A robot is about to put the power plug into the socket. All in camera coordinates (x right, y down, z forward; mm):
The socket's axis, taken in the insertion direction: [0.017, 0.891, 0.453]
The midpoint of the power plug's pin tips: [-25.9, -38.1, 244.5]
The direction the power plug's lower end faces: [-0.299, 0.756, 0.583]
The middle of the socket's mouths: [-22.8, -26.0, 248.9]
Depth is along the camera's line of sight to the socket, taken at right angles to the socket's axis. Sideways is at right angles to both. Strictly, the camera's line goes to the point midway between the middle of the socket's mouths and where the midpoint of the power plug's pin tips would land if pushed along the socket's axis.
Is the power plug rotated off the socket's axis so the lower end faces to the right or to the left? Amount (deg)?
17 deg left

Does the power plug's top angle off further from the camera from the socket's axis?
no

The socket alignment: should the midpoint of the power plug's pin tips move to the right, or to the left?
right

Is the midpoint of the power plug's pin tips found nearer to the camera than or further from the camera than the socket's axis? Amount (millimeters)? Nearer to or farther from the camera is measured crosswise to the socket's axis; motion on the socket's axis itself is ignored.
1.9 mm further
